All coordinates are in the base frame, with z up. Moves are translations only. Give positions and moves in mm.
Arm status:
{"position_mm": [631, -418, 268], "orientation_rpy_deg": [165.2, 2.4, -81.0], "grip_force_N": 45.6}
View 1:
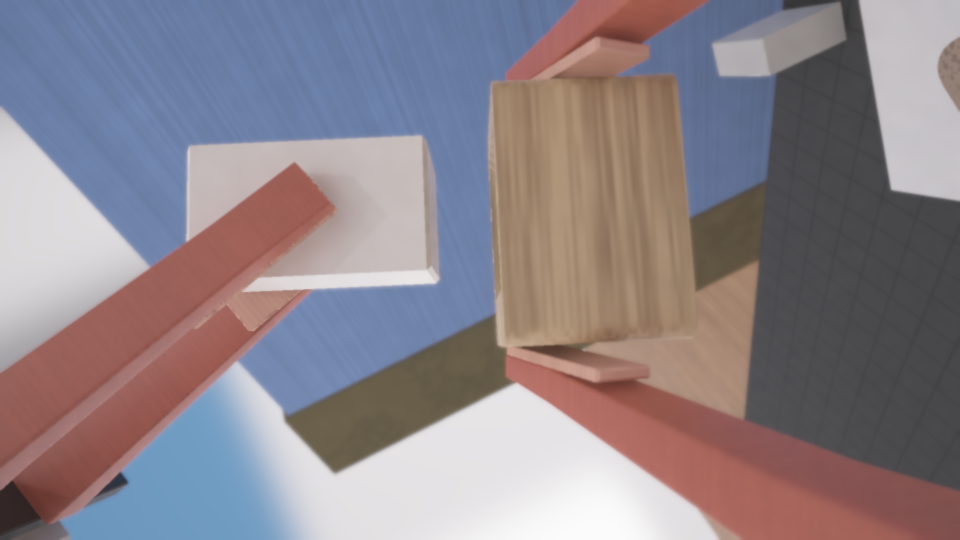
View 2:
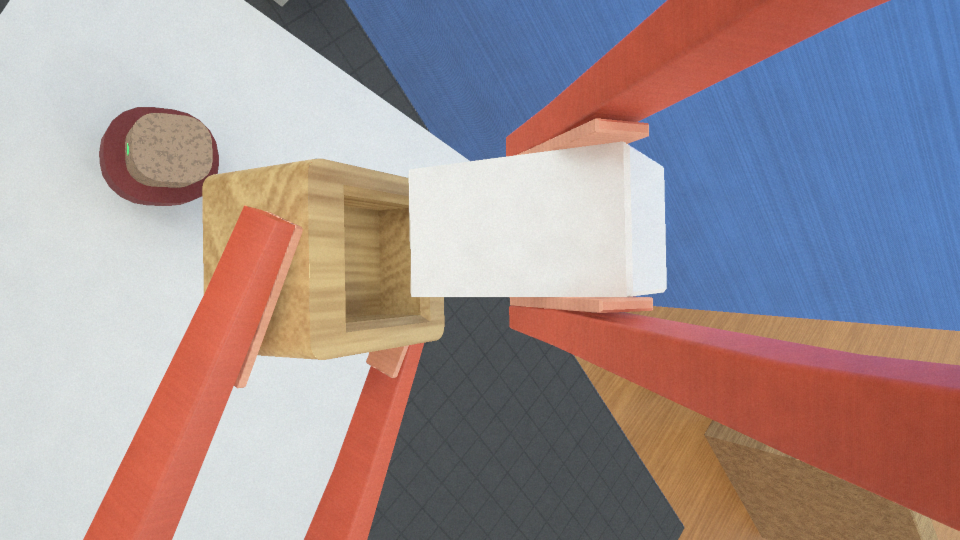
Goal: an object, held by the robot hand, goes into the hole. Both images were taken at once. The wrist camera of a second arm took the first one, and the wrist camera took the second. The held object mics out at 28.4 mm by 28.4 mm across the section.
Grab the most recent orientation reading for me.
[165.2, 2.4, -81.0]
